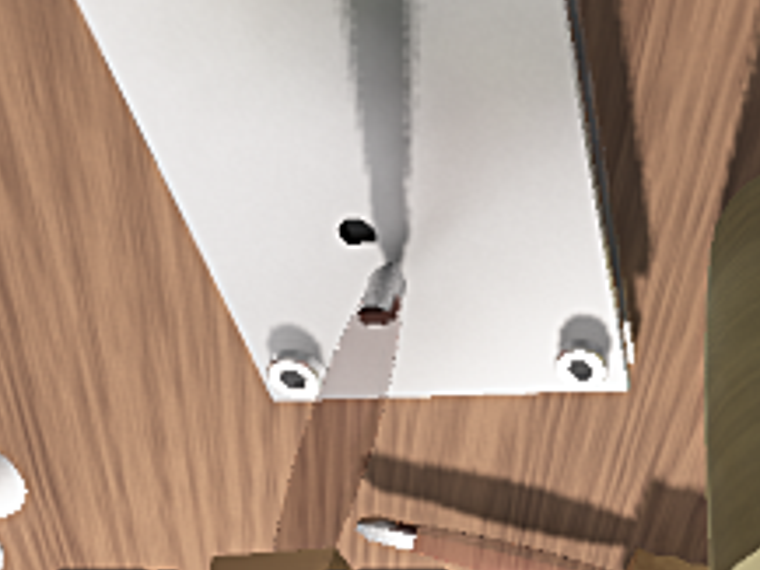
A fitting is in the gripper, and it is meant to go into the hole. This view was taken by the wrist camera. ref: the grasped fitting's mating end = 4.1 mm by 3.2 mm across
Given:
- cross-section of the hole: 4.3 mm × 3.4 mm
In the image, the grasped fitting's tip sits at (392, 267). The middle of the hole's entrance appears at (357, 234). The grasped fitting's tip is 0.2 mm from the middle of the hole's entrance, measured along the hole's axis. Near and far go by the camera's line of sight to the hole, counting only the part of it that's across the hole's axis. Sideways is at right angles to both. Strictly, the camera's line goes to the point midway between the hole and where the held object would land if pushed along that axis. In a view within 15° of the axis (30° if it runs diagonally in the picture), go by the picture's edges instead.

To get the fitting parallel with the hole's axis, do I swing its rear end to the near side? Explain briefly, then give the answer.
If it were straight, the fitting would be seen about 38° from end-on
It's seen about 44° from end-on
Its rear end leans 44 - 38 = 6° to the far side, so its leading end points to the near side
=> Yes
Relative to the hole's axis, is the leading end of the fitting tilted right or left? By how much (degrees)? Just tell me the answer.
4 deg left
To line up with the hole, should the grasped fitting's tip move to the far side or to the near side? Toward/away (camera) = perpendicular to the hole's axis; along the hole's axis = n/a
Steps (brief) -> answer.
Leading end at (392, 267), hole at (357, 234)
Gap along the axis ≈ 0.2 mm
Pushed straight in, it lands at (393, 266)
Its miss has a component of 13.3 px to the far side
Scale that way ≈ 6.7 px/mm
Offset = 13.3 / 6.7 = 2.0 mm
=> Near side
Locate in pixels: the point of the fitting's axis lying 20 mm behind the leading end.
(353, 391)
